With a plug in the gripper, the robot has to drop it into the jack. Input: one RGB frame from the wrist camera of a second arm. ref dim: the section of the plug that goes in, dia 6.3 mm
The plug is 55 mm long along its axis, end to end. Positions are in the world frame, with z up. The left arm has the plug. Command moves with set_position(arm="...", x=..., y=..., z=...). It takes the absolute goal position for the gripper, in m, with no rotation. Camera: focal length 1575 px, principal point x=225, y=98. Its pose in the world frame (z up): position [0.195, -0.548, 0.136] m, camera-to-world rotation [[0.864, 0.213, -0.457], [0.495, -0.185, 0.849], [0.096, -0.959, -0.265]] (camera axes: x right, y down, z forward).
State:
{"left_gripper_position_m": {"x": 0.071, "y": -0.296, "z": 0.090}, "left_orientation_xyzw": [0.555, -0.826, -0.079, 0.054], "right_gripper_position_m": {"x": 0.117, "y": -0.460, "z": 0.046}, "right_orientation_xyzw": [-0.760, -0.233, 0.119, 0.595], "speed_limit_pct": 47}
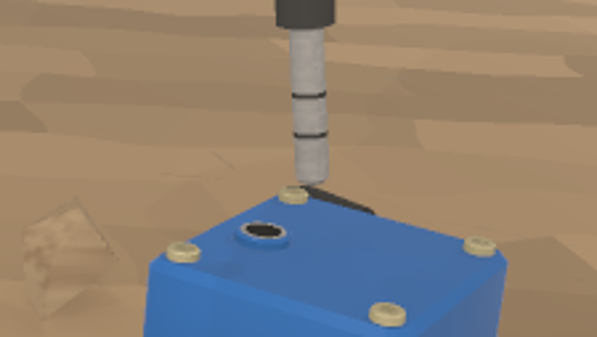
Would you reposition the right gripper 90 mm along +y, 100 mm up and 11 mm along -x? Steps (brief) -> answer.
Now at {"x": 0.117, "y": -0.460, "z": 0.046}
Move by {"x": -0.011, "y": 0.090, "z": 0.100}
x: 0.117 - 0.011 = 0.106
y: -0.460 + 0.090 = -0.370
z: 0.046 + 0.100 = 0.146
Answer: set_position(arm="right", x=0.106, y=-0.370, z=0.146)
